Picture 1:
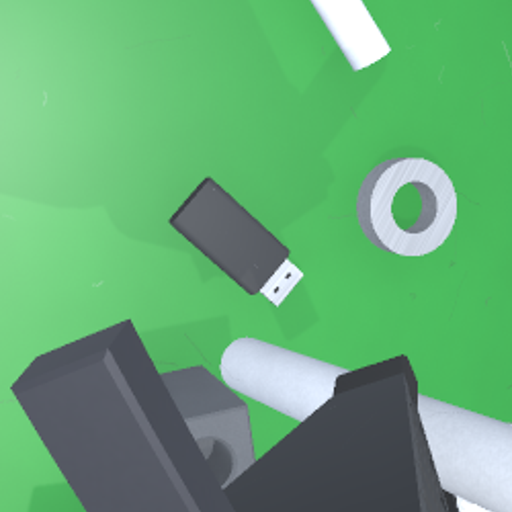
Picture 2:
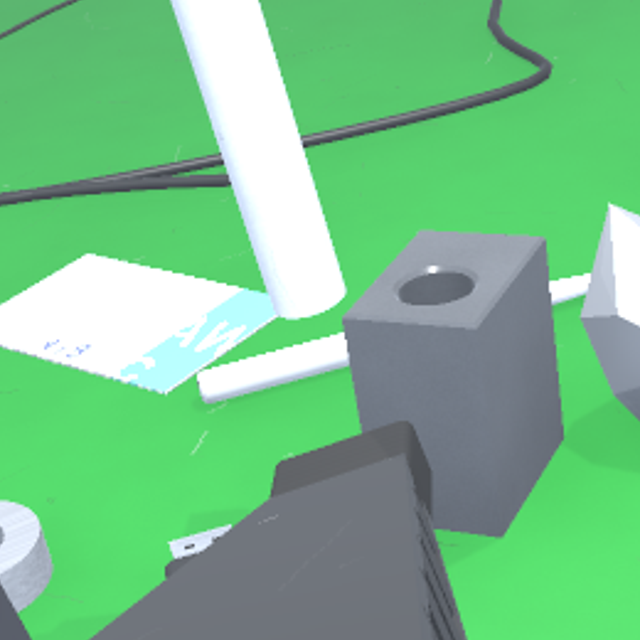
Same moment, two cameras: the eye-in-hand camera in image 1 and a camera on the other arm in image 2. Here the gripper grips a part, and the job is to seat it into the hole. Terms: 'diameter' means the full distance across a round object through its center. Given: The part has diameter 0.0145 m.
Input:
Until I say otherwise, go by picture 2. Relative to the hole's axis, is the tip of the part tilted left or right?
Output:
Right

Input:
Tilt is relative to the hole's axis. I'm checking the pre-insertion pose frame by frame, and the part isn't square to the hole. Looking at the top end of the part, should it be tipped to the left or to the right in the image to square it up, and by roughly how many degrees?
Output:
To the right, about 7°

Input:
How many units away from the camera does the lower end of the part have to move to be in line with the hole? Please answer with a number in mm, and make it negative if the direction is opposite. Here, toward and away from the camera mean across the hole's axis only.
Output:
21

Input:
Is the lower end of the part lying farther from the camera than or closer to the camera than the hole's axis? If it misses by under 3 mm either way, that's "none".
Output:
Closer

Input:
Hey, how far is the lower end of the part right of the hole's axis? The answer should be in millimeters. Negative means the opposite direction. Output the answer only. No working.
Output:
-25

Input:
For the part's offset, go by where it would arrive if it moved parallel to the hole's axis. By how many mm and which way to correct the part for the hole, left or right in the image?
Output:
25 mm right
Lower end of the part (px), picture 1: (245, 364)
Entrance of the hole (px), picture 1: (207, 467)
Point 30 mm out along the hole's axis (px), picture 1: (239, 506)
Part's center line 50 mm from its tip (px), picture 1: (341, 403)
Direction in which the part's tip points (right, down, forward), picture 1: [-0.53, -0.19, 0.83]
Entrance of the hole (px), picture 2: (435, 285)
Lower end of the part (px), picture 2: (309, 299)
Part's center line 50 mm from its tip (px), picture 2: (230, 49)
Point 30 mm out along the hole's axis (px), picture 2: (416, 147)
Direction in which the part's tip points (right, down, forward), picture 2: [0.27, 0.81, 0.52]
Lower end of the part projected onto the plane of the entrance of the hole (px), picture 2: (319, 352)
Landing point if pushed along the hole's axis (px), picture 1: (233, 355)

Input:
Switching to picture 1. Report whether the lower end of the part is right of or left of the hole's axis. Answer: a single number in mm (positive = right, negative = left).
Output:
9

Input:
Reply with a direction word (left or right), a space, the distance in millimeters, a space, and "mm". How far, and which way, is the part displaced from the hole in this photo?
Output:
right 9 mm
